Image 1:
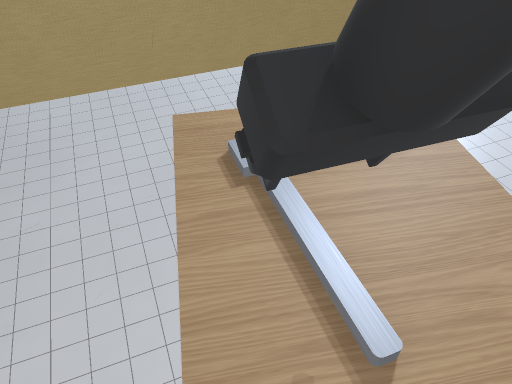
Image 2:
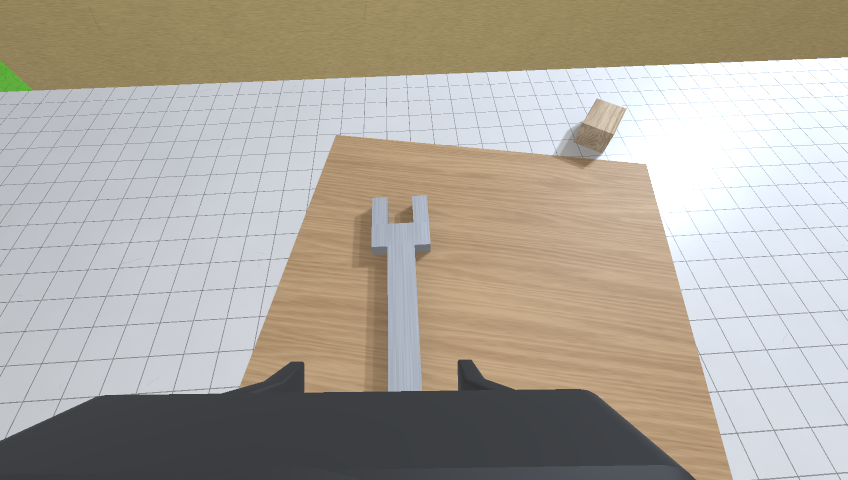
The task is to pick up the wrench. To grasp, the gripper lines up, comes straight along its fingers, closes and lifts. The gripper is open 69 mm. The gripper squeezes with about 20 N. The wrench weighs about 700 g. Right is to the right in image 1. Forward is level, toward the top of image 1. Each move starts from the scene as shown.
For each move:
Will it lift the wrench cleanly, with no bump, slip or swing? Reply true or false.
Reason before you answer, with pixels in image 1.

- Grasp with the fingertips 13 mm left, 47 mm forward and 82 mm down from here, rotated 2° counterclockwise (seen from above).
Open fingertips: (255, 215) and (324, 197)
Their height above the table: 11 mm
Way in: clear.
The fingers overlap it by 6 mm from their tips.
Width at the pads: 21 mm
Once gripped, the pads press on it head-on.
Weight: about 700 g
Center of mass: (294, 211)
The pads can hold that.
Answer: true

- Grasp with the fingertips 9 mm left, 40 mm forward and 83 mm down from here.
Open fingertips: (260, 221) and (330, 203)
Their height above the table: 10 mm
Way in: clear.
The fingers overlap it by 8 mm from their tips.
Width at the pads: 22 mm
Once gripped, the pads press on it head-on.
Weight: about 700 g
Center of mass: (294, 211)
The pads can hold that.
Answer: true

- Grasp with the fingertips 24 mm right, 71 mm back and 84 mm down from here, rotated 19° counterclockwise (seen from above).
Open fingertips: (320, 357) and (387, 300)
Their height above the table: 9 mm
Way in: clear.
The fingers overlap it by 9 mm from their tips.
Width at the pads: 28 mm
Once gripped, the pads press on it about 20° from head-on.
Weight: about 700 g
Center of mass: (294, 211)
That's more twist than the pads can resist.
Answer: false

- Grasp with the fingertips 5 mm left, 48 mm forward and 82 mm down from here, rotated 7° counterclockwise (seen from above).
Open fingertips: (266, 216) and (331, 194)
Their height above the table: 11 mm
Way in: clear.
The fingers overlap it by 6 mm from their tips.
Width at the pads: 22 mm
Once gripped, the pads press on it about 5° from head-on.
Weight: about 700 g
Center of mass: (294, 211)
The pads can hold that.
Answer: true

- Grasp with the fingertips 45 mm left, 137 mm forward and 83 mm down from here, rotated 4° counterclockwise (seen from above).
Open fingertips: (225, 156) and (284, 141)
Their height above the table: 10 mm
Way in: clear.
The fingers overlap it by 7 mm from their tips.
Width at the pads: 49 mm
Once gripped, the pads press on it head-on.
Weight: about 700 g
Center of mass: (294, 211)
That's more twist than the pads can resist.
Answer: false
